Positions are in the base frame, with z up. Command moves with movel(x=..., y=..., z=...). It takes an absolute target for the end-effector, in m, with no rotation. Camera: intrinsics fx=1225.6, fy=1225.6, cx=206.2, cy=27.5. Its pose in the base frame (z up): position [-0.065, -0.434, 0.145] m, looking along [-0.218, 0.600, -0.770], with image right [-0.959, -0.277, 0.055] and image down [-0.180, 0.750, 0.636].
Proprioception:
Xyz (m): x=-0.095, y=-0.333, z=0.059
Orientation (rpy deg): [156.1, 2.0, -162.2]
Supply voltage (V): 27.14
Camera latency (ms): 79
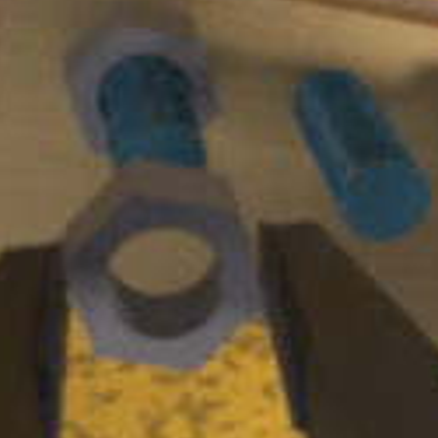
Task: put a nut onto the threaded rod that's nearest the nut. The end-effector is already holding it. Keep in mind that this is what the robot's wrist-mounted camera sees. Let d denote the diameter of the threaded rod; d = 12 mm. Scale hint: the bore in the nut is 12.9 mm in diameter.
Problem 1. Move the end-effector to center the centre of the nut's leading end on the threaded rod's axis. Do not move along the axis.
movel(x=-0.095, y=-0.337, z=0.058)
